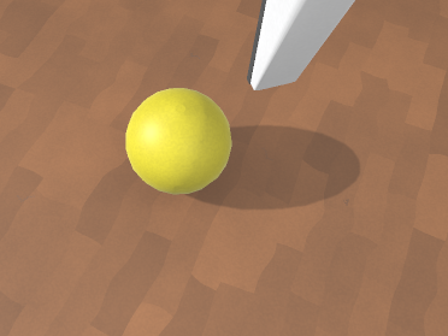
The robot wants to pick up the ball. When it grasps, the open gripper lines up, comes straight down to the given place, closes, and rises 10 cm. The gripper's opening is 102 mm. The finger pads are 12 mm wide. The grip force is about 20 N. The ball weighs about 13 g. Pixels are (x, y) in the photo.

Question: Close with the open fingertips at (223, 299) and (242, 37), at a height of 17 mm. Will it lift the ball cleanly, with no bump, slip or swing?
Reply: No.
